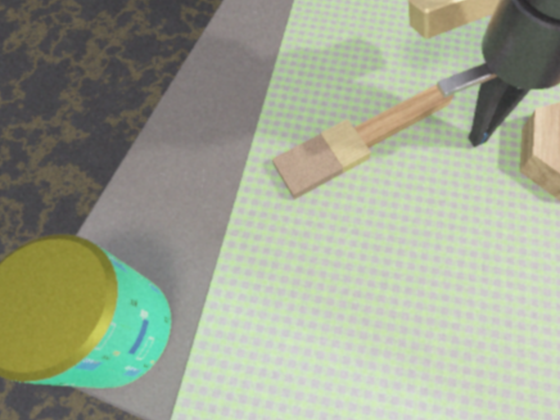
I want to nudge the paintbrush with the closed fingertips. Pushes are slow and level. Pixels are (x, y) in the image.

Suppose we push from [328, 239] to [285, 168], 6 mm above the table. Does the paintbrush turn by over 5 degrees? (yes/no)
yes
